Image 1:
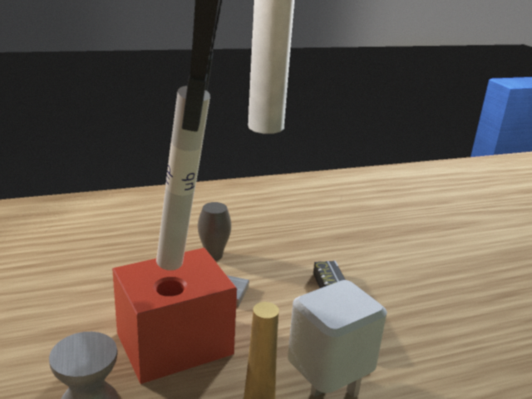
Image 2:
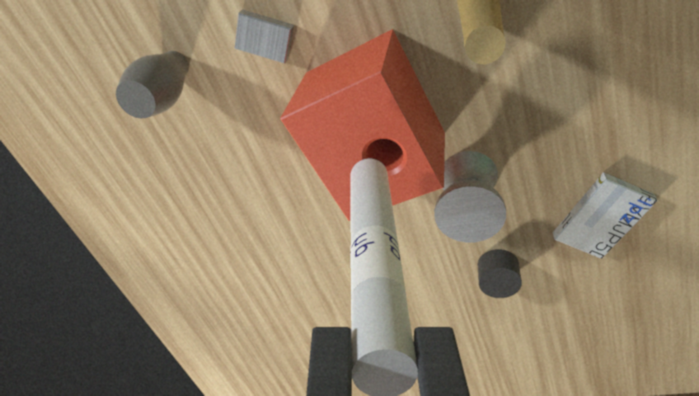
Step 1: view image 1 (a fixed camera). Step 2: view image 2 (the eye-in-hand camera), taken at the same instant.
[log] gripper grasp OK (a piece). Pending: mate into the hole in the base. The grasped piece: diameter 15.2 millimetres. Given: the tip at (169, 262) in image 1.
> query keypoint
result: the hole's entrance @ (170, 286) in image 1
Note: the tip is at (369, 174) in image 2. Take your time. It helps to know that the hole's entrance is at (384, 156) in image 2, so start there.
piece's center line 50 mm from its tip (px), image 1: (179, 193)
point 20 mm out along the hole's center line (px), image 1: (169, 257)
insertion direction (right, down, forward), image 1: [-0.06, 0.89, 0.45]
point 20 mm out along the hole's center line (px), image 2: (379, 182)
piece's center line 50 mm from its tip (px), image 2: (374, 238)
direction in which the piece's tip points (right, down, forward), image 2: [0.00, -0.46, 0.89]
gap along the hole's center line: 13.3 mm
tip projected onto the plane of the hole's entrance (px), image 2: (372, 158)
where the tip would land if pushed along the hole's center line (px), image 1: (169, 281)

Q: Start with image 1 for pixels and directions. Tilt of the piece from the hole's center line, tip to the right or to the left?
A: left

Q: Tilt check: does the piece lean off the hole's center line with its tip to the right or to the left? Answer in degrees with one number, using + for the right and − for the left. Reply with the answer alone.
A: -7

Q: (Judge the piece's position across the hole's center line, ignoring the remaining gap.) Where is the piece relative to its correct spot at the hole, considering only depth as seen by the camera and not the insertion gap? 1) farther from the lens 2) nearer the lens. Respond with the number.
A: 1

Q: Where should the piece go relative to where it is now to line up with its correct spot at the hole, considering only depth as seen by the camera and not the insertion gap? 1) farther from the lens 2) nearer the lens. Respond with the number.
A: 2

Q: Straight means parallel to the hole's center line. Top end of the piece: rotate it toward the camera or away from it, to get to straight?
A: Away

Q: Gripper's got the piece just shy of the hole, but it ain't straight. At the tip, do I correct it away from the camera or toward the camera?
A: Toward
